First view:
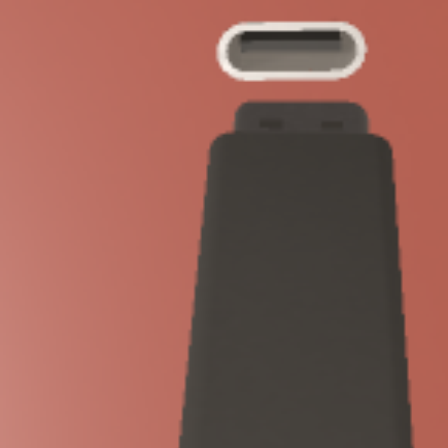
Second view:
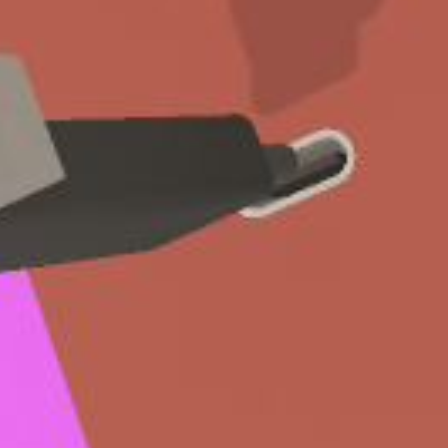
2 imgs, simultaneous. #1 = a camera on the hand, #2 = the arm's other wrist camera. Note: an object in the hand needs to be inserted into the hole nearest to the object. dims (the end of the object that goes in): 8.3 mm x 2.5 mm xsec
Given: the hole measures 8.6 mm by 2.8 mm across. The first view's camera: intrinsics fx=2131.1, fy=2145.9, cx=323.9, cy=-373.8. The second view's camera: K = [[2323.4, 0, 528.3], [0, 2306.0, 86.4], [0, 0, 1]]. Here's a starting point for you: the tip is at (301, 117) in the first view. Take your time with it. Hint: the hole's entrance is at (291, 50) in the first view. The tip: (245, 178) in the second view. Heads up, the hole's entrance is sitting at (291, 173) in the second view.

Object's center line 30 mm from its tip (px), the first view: (296, 409)
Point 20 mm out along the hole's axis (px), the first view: (313, 186)
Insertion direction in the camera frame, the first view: [-0.08, -0.19, 0.98]
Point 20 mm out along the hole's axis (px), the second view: (169, 160)
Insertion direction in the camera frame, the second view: [0.28, 0.08, 0.96]
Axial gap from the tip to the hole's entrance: 9 mm
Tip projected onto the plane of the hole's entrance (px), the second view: (295, 183)
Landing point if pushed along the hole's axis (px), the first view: (292, 61)
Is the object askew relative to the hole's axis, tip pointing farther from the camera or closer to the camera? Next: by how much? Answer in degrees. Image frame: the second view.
Closer, 2.3 deg
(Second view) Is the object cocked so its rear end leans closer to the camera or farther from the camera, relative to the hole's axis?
Farther
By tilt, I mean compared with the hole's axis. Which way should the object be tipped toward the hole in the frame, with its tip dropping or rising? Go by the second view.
dropping
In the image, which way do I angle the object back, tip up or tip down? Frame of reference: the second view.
Tip down
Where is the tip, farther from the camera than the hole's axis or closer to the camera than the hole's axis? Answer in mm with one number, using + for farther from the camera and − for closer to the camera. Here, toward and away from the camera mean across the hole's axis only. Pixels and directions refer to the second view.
0
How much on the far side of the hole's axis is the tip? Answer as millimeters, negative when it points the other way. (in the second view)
0
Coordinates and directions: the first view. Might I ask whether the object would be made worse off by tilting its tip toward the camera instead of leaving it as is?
Yes
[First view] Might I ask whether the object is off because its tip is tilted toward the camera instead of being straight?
Yes
